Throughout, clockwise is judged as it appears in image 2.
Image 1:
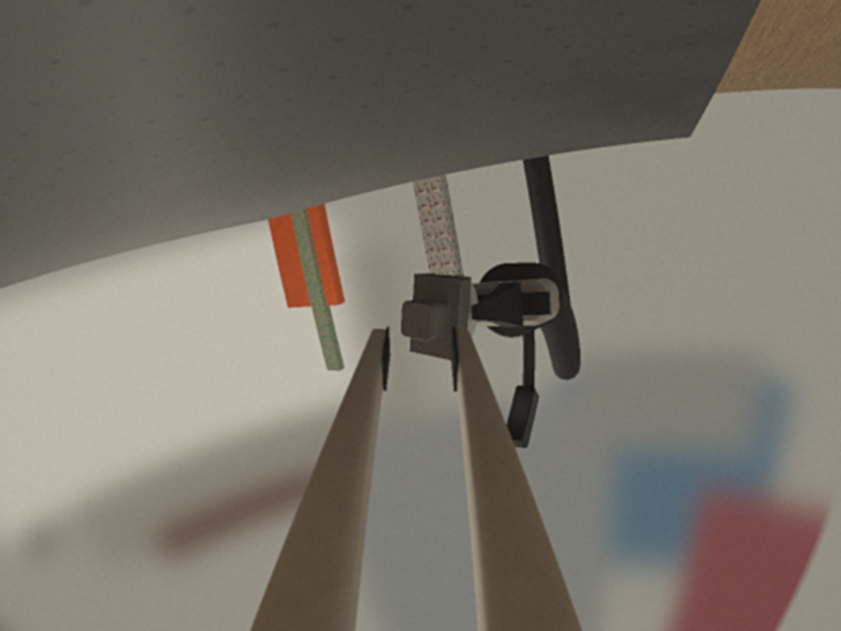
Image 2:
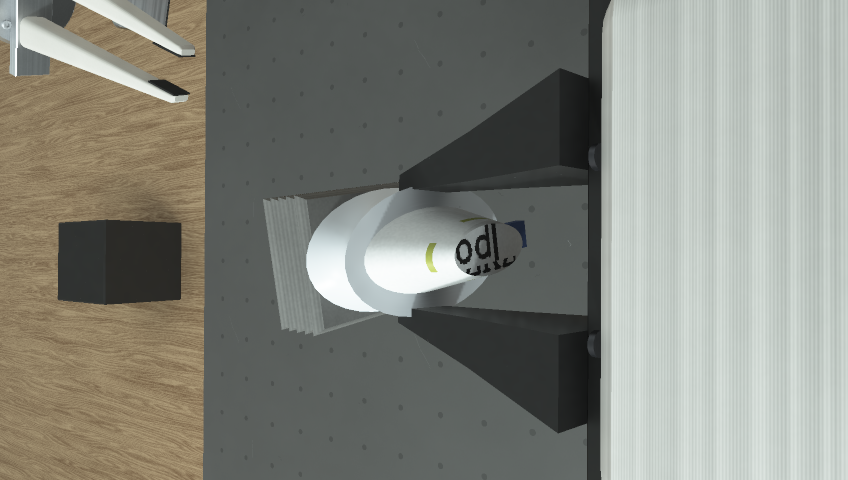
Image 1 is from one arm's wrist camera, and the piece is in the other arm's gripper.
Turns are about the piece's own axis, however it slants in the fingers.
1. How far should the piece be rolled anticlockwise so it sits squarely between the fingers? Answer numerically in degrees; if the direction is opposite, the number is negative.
-10
